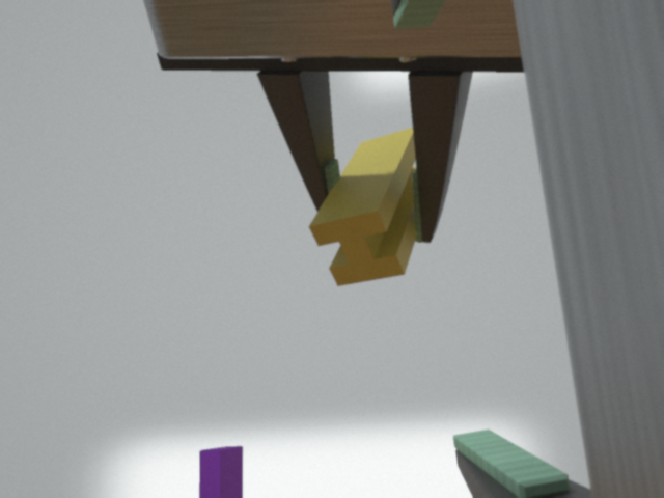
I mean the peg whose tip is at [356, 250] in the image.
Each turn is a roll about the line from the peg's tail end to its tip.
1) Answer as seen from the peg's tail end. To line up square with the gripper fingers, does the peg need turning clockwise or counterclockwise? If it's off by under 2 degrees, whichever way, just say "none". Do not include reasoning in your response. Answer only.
Counterclockwise
